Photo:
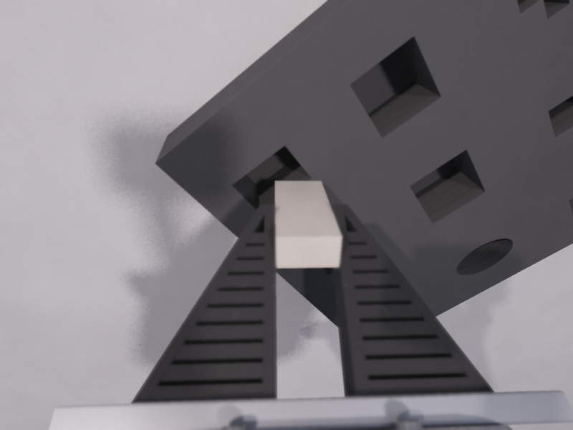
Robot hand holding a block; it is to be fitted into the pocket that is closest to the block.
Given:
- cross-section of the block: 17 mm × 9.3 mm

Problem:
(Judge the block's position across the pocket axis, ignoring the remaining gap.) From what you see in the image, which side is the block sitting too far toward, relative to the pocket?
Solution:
The right

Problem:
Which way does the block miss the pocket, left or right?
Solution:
right

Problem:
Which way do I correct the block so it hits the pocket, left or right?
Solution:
left

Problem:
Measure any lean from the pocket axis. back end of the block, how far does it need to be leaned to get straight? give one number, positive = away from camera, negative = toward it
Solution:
+9°

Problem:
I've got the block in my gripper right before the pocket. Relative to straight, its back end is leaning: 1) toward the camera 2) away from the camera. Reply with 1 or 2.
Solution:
1

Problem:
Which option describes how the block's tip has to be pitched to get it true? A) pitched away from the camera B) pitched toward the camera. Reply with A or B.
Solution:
B

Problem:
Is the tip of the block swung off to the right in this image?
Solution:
Yes.

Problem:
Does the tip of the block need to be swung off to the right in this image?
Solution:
No.

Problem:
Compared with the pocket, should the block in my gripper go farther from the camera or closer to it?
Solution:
It should go closer to the camera.

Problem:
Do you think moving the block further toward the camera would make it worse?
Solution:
No

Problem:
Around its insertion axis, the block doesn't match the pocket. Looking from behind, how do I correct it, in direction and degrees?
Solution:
Counter-clockwise by 38°

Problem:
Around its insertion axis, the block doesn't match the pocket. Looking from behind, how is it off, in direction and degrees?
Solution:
Clockwise by 38°
